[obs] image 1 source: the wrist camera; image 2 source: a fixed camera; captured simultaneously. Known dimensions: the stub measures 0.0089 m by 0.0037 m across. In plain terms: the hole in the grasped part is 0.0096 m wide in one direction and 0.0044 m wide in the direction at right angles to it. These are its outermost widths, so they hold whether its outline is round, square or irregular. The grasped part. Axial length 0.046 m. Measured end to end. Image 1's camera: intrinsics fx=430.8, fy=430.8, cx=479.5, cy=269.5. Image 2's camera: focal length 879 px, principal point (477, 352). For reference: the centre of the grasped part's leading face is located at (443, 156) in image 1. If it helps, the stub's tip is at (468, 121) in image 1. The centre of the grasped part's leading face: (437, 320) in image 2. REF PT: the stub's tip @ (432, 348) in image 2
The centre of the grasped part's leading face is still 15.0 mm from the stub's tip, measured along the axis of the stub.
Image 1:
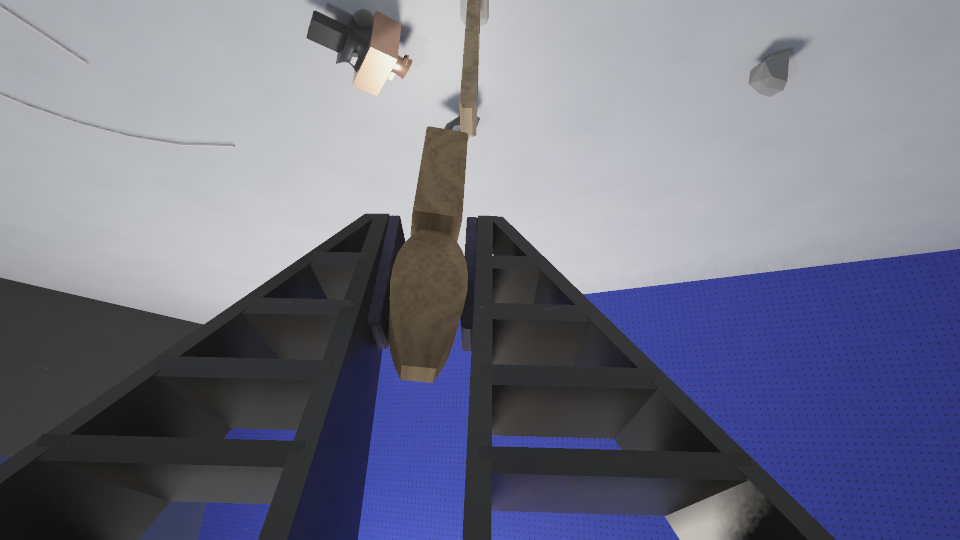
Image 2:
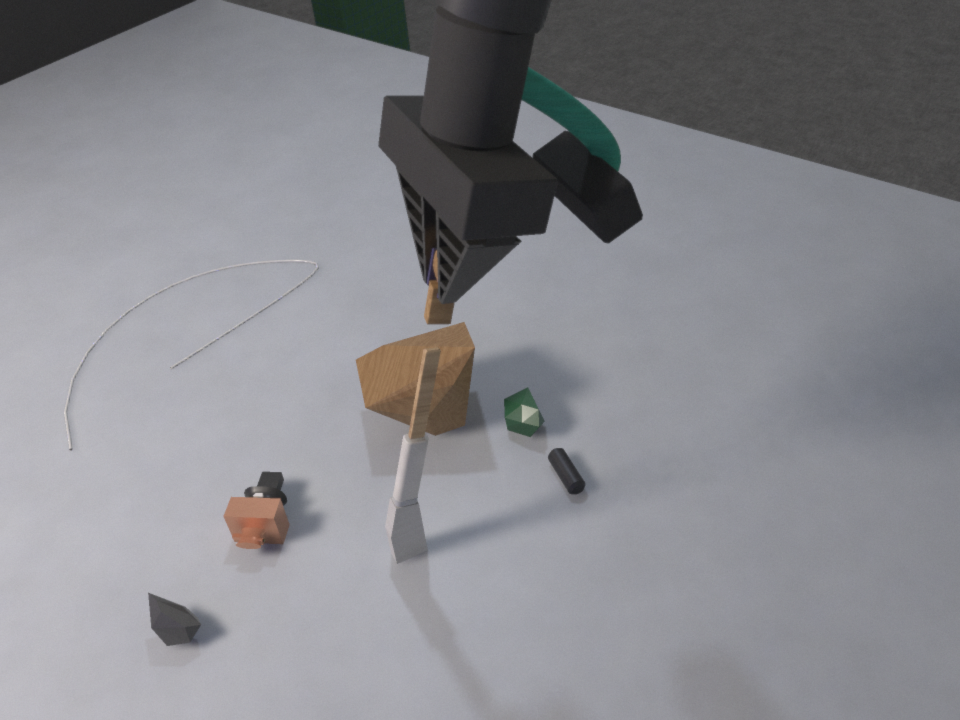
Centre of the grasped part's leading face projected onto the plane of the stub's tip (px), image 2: (432, 343)
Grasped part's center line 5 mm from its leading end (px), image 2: (438, 312)
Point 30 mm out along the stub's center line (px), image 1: (463, 219)
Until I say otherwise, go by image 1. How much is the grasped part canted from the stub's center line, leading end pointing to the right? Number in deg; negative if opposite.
+1
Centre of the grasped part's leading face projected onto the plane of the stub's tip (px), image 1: (448, 112)
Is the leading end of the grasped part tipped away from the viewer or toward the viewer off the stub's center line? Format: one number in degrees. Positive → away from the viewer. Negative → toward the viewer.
0
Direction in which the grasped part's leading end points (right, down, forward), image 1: [0.03, -0.80, 0.60]
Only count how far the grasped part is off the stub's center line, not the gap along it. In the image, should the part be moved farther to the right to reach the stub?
Yes
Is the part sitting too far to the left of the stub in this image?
Yes
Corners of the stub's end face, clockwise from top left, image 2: (424, 348), (438, 346), (440, 349), (426, 351)
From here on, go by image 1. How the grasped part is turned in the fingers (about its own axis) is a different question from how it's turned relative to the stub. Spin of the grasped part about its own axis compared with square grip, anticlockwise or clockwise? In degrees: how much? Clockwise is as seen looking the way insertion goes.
10° clockwise
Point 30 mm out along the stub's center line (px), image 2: (441, 301)
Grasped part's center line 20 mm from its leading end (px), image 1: (434, 230)
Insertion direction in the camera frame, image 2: [-0.18, 0.80, 0.57]
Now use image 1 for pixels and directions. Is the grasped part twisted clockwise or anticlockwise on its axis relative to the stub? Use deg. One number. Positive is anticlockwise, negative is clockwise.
-10
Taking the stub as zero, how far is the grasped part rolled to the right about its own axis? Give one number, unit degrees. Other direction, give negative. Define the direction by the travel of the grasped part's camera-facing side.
+10
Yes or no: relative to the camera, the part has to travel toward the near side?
No
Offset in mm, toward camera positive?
2 mm
